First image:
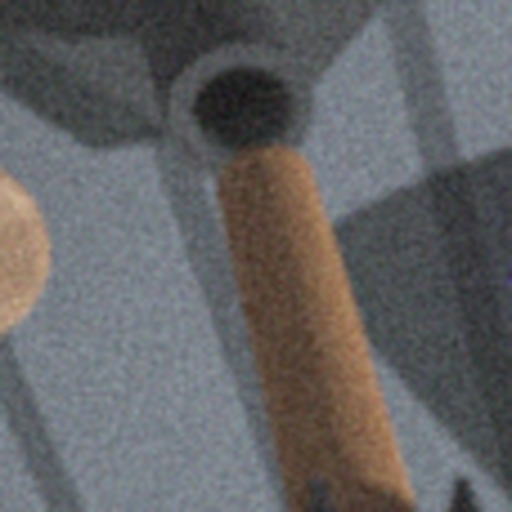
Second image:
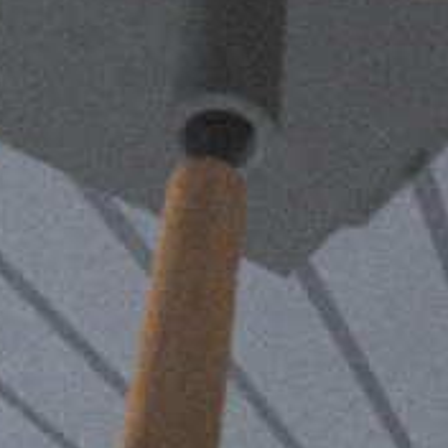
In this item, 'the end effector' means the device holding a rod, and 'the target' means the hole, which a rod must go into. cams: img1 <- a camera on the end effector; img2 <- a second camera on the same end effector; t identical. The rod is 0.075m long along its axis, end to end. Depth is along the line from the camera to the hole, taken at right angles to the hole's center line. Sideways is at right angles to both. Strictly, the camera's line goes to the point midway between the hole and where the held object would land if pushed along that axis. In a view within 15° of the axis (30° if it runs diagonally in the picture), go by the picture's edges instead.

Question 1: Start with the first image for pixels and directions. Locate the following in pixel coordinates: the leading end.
(264, 185)
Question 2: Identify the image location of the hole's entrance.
(239, 113)
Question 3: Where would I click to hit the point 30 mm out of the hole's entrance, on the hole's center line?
(298, 260)
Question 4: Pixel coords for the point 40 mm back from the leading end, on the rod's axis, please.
(348, 497)
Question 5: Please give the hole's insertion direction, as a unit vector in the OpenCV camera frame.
[0.00, -0.53, 0.85]
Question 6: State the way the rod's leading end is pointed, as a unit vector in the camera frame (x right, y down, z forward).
[-0.01, -0.67, 0.75]
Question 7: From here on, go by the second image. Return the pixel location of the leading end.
(208, 192)
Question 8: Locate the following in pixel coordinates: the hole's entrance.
(221, 143)
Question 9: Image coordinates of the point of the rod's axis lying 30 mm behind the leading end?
(180, 375)
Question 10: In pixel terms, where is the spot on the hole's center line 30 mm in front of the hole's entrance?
(205, 336)
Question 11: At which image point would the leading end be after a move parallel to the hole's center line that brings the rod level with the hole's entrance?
(214, 126)
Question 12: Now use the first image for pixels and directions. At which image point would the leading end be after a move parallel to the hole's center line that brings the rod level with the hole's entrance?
(244, 136)
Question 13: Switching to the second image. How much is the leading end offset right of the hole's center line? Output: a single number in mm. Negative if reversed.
-1.1
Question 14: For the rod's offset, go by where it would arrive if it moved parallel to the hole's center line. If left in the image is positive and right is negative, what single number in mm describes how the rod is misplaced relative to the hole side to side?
+1.1 mm
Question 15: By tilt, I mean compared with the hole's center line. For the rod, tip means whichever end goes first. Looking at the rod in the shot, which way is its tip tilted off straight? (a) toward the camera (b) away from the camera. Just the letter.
b
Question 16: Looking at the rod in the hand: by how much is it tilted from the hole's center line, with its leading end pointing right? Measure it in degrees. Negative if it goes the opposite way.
2
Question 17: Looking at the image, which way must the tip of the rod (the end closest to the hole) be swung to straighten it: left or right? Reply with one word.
left
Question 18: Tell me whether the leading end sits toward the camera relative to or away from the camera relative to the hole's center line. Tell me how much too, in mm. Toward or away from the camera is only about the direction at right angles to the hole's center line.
Toward, 2.4 mm
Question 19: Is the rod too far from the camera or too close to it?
Too close to the camera, by 2.4 mm.
